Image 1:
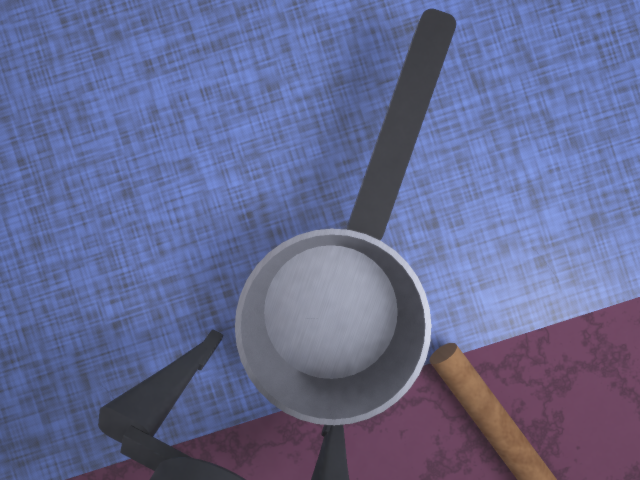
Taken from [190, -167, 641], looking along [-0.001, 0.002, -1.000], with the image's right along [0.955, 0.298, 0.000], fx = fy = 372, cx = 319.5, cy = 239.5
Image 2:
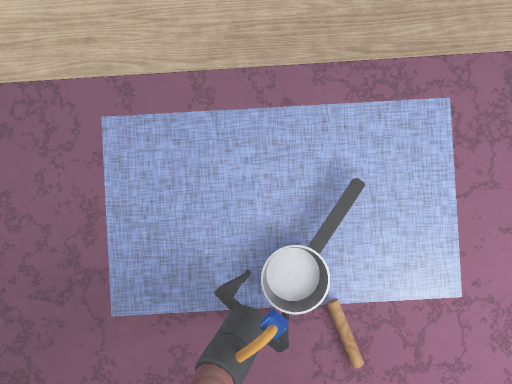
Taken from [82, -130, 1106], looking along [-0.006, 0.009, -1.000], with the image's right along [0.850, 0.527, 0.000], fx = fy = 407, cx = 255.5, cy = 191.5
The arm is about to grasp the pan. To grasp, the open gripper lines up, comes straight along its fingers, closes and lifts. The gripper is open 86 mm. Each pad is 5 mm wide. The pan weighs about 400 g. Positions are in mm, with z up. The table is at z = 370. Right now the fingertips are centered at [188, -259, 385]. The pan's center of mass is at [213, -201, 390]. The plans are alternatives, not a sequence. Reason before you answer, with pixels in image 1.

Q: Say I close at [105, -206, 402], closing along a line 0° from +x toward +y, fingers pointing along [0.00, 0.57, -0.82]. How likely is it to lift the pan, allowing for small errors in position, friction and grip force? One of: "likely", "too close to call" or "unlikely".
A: Open fingertips: [113, 238] and [240, 279]
Their height above the table: 32 mm
Way in: a finger hits the pan at [236, 311].
Answer: unlikely

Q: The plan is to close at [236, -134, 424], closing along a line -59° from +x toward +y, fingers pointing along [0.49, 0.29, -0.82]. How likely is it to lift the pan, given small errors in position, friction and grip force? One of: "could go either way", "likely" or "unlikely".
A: Open fingertips: [396, 138] and [430, 282]
Their height above the table: 54 mm
Way in: clear.
Between the pads: nothing. They close 6 mm to the side of it.
Answer: unlikely
